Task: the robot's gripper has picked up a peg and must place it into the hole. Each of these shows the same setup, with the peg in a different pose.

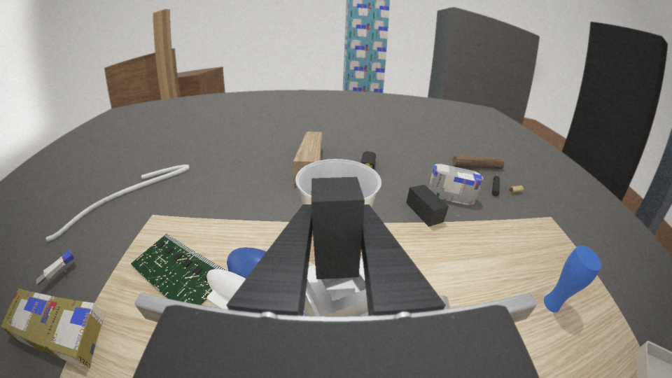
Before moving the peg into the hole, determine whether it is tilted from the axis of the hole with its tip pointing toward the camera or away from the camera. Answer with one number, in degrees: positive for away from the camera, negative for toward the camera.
0
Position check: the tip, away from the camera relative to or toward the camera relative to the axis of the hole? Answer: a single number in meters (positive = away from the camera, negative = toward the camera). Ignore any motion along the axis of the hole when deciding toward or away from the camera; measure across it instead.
0.0005
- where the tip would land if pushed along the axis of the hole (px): (336, 279)

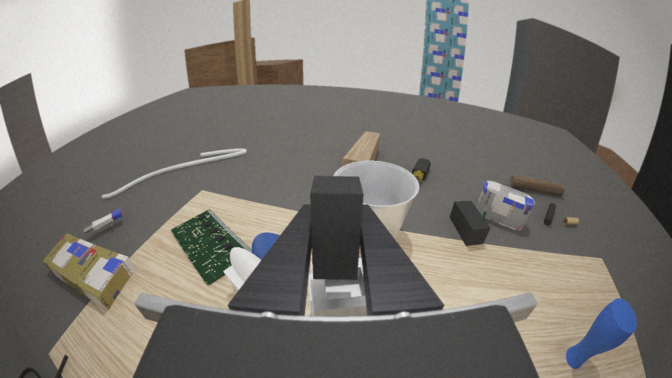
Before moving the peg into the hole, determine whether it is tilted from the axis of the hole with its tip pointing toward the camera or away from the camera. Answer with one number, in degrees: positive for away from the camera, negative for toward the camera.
-6
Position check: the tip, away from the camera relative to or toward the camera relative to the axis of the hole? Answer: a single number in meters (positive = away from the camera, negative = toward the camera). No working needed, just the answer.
-0.0006
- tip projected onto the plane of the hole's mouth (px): (335, 282)

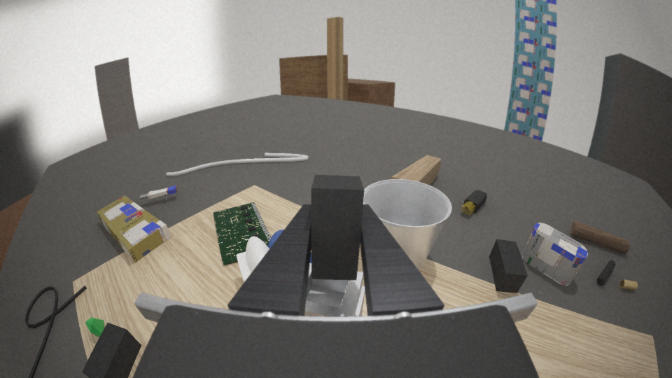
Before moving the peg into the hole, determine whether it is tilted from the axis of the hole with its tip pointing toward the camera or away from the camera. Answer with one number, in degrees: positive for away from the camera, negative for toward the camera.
-6
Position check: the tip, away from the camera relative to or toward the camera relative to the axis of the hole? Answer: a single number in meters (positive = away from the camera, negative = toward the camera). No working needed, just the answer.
0.0028
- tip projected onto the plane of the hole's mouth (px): (333, 284)
